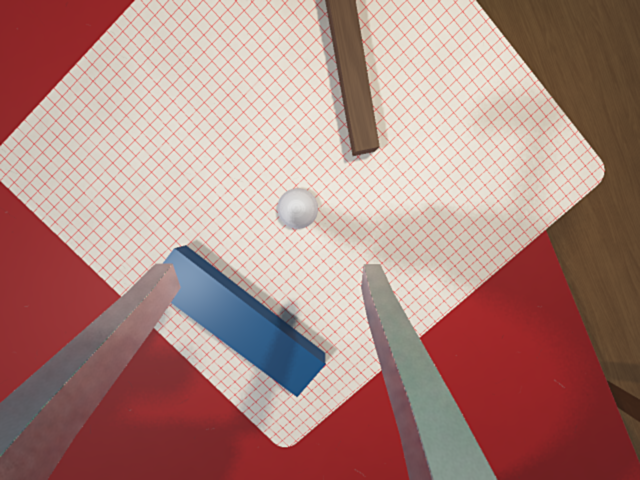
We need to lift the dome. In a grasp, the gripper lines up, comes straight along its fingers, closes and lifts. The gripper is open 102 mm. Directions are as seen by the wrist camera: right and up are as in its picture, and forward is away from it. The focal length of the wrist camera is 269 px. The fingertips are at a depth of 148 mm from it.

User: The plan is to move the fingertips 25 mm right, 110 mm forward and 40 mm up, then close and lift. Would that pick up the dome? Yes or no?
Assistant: No

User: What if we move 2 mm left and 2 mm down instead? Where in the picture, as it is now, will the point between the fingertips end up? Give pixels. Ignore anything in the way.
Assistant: (266, 280)

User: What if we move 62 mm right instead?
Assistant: (382, 276)

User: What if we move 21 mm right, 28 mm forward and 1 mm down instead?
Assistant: (309, 272)
